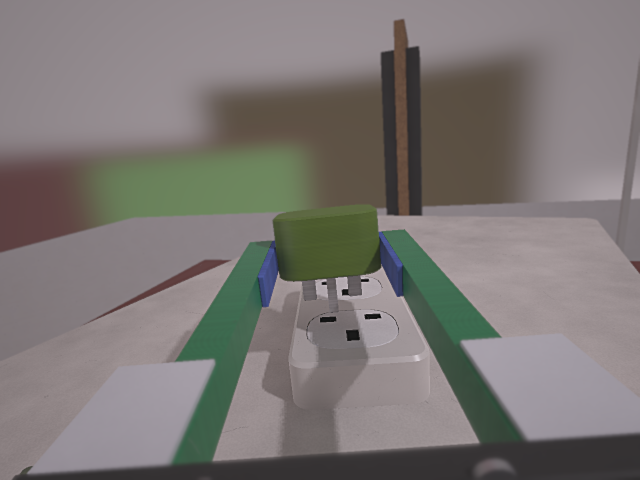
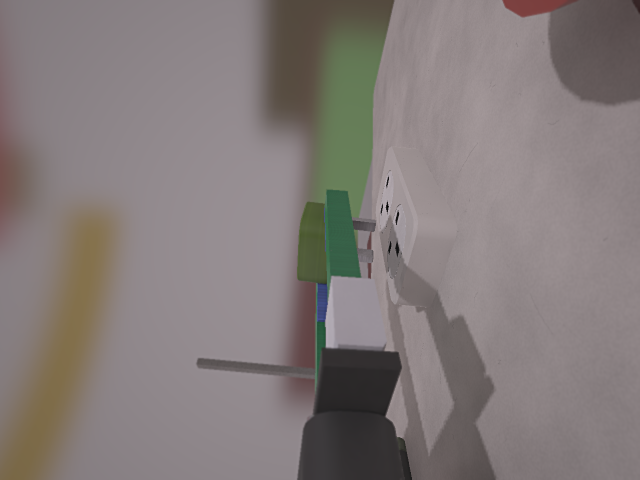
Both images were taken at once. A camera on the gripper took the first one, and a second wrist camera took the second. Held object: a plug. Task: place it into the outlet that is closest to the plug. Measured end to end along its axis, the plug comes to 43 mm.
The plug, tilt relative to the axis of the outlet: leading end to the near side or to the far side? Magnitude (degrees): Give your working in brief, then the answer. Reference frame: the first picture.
If it were straight, the plug would be seen about 66° from end-on
It's seen about 70° from end-on
Its tail end leans 70 - 66 = 4° to the far side, so its leading end points to the near side
Answer: 4° to the near side
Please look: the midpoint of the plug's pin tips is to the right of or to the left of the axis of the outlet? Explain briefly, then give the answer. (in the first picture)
Leading end at [333, 303], outlet at [351, 327]
Gap along the axis ≈ 12.0 mm
Pushed straight in, it lands at [335, 327]
Its miss has a component of 16.2 px left
Scale that way ≈ 2.13 px/mm
Offset = 16.2 / 2.13 = 7.6 mm
Answer: Left
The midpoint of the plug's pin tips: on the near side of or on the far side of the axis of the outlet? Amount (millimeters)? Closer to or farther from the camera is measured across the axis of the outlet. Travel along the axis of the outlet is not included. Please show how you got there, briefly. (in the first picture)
The first picture: leading end at [333, 303], outlet at [351, 327]
The second picture: leading end at [372, 249], outlet at [395, 241]
Let g be the gap along the axis, d the offset away from the first picture's camera, and s the offset to the right in the first picture
s ≈ -7.6 mm
In the first picture it looks 10.9 mm out along the axis: 0.88 g + 0.47 d + 0.01 s = 10.9
In the second picture it looks 6.0 mm across the axis (down is positive): -0.55 d - 0.84 s = 6.0
Solving: g = 12.1 mm, d = 0.7 mm
Answer: 0.7 mm to the far side
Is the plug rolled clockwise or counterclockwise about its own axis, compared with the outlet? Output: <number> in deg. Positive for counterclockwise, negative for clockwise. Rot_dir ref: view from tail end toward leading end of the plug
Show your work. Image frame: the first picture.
Across its leading end, its midline runs from [303, 306] to [364, 300]
Matched to the outlet, that would run from [303, 306] to [364, 301]
So it's rolled about 1° counterclockwise
Answer: 1
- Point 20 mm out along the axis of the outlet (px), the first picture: [348, 287]
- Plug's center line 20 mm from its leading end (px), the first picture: [329, 261]
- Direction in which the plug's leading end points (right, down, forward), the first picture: [0.10, 0.98, 0.18]
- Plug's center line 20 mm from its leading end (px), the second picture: [339, 245]
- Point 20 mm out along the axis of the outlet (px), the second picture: [361, 238]
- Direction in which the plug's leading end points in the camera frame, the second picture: [0.99, 0.12, -0.06]
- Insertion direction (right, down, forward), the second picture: [1.00, 0.10, 0.01]
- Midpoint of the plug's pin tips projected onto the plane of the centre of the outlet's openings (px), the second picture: [392, 251]
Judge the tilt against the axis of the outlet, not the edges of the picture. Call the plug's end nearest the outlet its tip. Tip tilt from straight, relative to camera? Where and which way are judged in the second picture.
4° toward the camera.
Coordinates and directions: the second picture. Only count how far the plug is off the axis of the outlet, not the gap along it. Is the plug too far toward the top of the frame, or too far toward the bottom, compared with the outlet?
Too far toward the bottom
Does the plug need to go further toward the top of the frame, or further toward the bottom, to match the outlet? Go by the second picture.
Further toward the top
